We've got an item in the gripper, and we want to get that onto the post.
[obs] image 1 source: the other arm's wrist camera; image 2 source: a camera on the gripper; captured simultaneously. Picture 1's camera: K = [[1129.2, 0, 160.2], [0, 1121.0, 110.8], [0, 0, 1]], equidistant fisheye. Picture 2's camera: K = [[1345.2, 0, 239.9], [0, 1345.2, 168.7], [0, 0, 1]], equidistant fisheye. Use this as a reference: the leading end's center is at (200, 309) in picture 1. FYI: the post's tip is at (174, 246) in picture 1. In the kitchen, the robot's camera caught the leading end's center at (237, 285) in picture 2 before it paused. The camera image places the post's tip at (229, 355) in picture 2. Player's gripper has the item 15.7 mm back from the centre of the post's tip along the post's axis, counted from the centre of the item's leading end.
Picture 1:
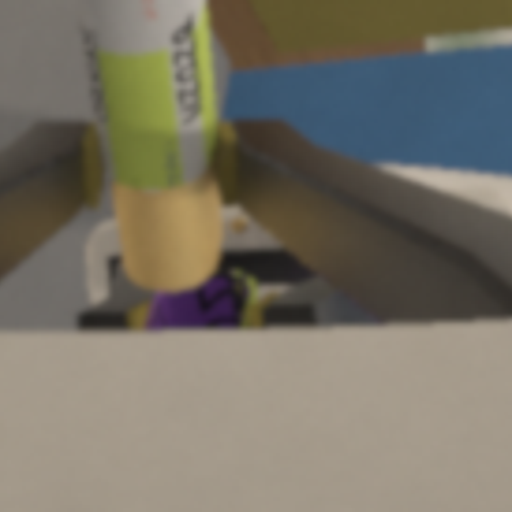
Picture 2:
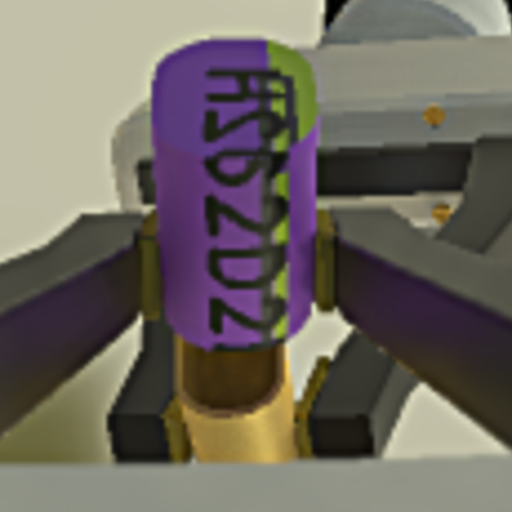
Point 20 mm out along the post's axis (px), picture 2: (208, 264)
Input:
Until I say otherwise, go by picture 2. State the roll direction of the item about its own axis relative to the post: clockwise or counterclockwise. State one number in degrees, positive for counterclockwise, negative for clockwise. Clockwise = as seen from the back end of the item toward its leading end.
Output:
0.0
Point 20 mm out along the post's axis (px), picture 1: (184, 326)
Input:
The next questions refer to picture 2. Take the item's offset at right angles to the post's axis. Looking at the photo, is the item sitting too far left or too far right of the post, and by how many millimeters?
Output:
Too far right, 3.2 mm
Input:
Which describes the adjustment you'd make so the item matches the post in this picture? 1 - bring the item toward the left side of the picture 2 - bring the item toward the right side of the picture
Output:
1
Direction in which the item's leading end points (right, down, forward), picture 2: [0.01, 0.79, 0.61]
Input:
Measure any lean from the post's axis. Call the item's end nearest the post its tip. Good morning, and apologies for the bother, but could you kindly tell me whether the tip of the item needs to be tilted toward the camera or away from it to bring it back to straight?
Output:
Away
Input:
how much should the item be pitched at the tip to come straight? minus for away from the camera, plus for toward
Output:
-6.3°
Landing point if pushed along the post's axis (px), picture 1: (193, 245)
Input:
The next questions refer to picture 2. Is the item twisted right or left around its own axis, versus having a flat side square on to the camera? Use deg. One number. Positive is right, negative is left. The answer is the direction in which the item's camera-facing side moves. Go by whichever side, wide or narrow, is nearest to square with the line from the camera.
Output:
0.0
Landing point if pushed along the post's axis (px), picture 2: (252, 356)
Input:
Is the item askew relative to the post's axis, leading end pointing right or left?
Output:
Left
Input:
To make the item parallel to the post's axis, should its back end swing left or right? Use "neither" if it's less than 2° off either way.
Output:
Left
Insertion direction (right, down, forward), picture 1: [-0.10, -0.81, -0.57]
